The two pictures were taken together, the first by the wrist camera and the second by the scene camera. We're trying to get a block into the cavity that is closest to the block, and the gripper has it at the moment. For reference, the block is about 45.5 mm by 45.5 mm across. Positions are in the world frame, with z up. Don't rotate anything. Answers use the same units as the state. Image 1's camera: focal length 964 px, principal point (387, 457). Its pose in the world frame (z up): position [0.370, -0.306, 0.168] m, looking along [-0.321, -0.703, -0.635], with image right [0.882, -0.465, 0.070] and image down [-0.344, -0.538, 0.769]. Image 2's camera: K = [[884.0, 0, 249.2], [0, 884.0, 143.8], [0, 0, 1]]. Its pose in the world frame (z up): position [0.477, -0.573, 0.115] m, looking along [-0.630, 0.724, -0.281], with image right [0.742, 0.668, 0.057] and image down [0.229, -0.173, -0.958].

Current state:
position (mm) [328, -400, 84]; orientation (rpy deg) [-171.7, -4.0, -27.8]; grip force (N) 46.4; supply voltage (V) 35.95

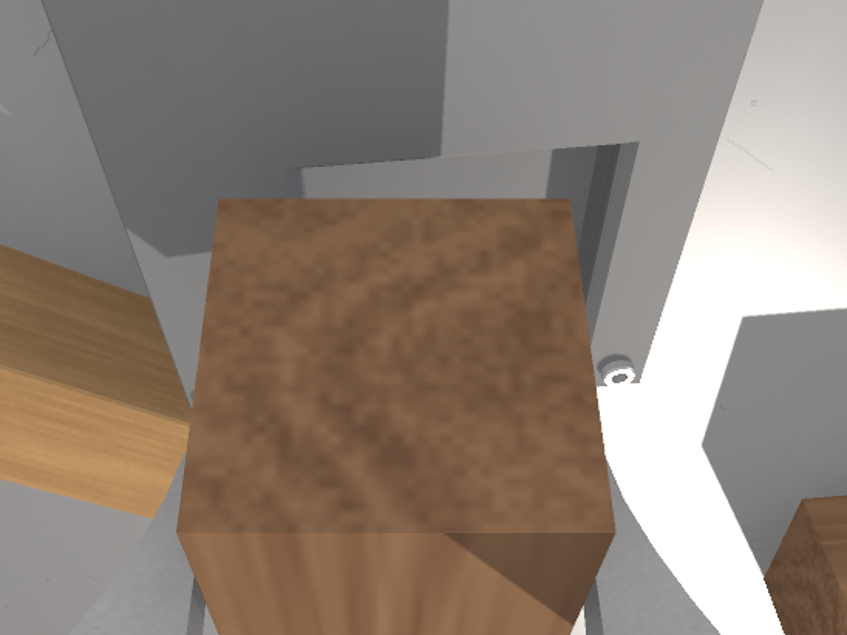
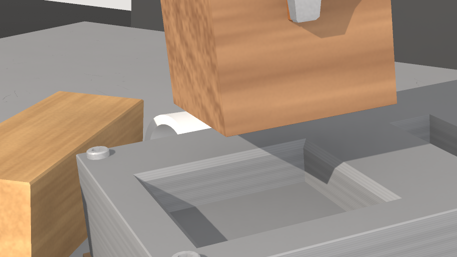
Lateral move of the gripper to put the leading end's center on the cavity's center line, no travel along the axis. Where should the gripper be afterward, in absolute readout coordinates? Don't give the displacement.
[333, -416, 82]
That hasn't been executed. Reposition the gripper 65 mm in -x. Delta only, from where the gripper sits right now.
[-65, 0, 0]
